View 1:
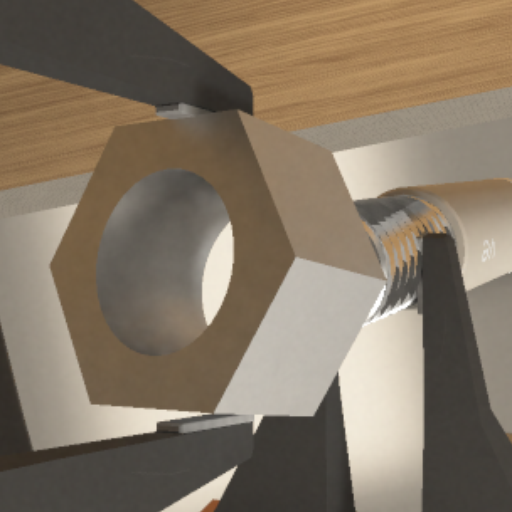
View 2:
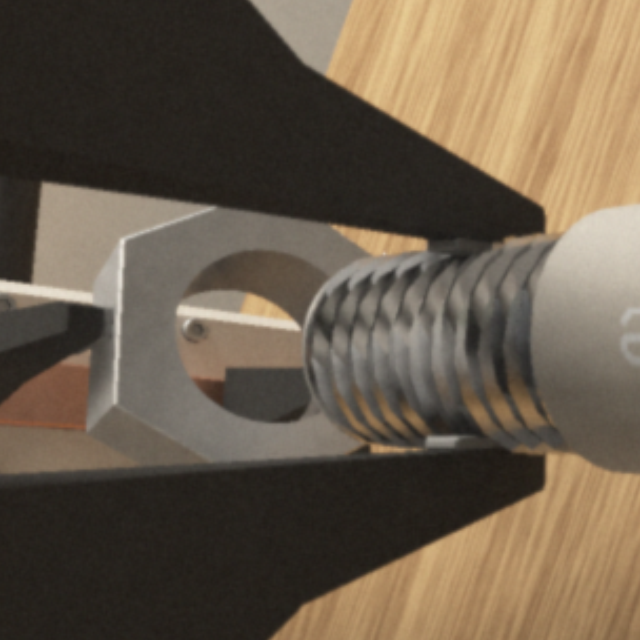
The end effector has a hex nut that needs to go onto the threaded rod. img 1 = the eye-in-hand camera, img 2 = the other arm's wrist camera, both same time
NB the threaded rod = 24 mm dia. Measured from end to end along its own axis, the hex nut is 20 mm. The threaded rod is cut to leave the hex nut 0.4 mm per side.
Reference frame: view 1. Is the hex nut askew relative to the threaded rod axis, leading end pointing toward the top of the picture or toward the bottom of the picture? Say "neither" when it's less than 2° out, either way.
Down
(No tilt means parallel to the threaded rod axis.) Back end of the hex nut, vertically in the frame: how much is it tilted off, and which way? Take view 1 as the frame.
17°, up
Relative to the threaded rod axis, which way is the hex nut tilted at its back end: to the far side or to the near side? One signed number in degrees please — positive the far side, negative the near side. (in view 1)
7
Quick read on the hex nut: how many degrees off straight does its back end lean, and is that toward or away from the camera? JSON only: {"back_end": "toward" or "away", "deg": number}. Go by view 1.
{"back_end": "away", "deg": 7}
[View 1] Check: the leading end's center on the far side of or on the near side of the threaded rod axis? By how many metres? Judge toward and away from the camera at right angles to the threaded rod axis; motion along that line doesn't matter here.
Near side, 0.0035 m
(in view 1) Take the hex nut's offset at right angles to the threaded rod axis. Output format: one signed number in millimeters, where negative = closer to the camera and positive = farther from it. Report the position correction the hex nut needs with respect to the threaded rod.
3.5
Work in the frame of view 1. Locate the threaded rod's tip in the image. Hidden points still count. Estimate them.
(325, 271)
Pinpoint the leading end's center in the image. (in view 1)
(263, 283)
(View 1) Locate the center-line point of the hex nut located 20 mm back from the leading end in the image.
(163, 262)
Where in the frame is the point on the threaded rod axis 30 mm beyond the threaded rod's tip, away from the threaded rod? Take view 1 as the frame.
(235, 294)
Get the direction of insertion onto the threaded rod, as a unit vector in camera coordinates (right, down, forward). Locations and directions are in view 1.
[0.34, -0.18, 0.92]
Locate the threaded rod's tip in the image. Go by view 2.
(383, 352)
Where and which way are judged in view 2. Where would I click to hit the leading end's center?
(272, 335)
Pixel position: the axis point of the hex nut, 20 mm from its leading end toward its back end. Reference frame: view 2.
(233, 368)
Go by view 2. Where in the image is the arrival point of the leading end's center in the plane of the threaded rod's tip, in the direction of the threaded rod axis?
(393, 327)
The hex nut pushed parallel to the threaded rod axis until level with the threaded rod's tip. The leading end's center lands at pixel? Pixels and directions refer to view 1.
(341, 263)
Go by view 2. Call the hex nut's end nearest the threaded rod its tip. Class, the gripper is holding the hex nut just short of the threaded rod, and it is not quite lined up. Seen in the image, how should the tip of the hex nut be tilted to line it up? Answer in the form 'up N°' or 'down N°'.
down 13°
